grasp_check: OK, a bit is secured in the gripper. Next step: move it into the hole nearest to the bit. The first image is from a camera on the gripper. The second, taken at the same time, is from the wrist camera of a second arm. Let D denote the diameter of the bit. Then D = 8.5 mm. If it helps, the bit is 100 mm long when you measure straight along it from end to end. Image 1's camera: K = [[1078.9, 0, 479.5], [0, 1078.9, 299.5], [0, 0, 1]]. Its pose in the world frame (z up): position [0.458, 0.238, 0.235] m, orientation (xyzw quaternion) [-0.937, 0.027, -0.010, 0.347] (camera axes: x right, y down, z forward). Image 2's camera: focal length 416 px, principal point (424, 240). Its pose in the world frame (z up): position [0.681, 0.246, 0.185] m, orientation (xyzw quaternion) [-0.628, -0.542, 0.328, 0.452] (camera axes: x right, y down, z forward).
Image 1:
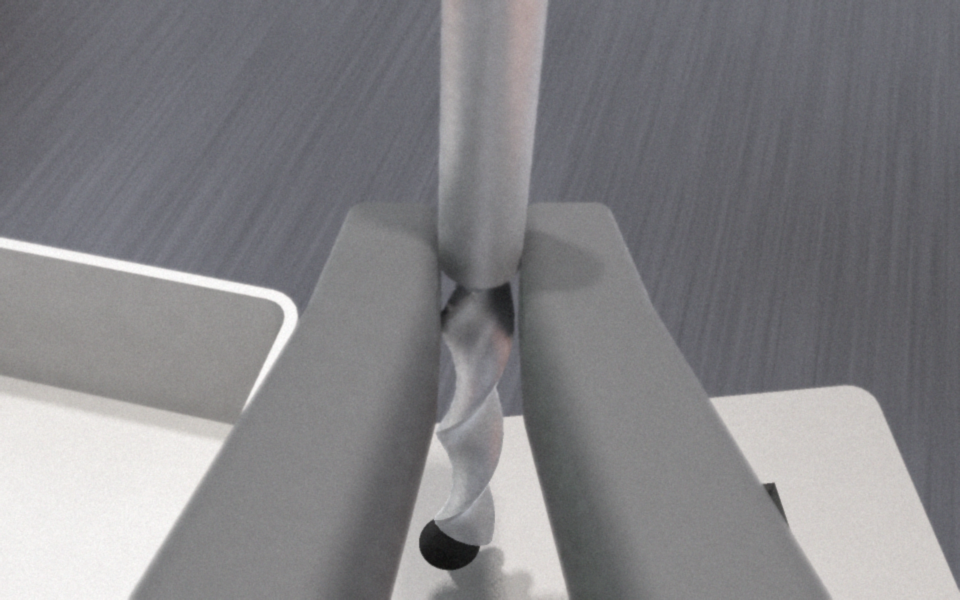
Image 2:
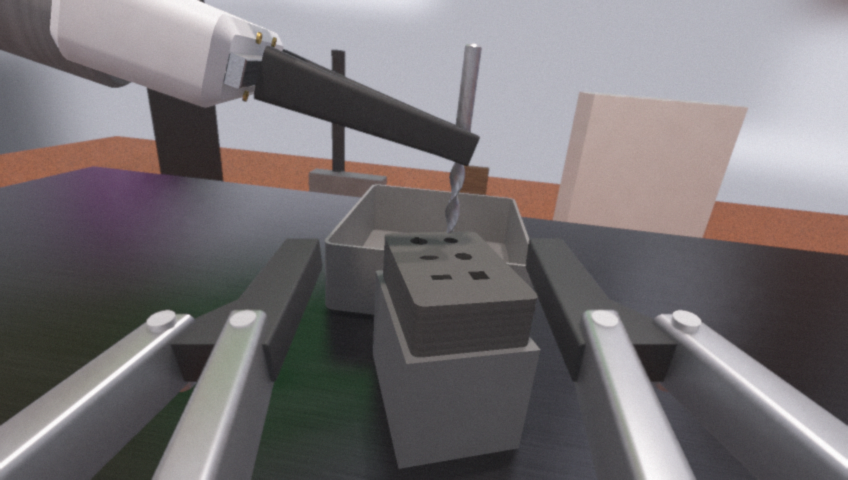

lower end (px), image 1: (463, 530)
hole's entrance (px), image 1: (449, 541)
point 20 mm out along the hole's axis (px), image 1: (446, 469)
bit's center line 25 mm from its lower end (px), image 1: (469, 429)
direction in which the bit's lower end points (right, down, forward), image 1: [-0.04, 0.66, 0.75]
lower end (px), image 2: (449, 231)
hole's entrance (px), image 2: (450, 240)
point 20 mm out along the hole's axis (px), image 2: (454, 208)
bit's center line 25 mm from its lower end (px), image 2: (455, 190)
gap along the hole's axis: 6.9 mm
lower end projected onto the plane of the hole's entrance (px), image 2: (448, 241)
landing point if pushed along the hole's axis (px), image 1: (464, 553)

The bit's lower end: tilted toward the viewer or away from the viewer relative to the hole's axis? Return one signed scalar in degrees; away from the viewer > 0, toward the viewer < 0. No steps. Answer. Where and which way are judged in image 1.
-0.4

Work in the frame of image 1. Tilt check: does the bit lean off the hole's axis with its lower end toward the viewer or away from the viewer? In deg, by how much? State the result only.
0.4 deg toward

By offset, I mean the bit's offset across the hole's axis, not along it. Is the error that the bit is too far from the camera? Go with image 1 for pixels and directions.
No

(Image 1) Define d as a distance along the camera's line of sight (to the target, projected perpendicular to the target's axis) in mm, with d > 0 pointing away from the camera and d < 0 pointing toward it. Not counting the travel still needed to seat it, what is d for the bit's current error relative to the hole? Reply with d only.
-1.9

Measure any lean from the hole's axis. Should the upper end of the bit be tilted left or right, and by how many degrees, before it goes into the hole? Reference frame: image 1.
Left, 2.3 degrees

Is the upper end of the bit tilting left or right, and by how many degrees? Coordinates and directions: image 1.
Right, 2.3 degrees

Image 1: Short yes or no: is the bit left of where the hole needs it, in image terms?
No

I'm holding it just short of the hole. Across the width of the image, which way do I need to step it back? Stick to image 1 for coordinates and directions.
To the left.

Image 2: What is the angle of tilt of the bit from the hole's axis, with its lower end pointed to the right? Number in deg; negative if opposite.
-1.1

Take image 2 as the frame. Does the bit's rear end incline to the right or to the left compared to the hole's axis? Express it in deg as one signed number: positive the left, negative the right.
-1.1
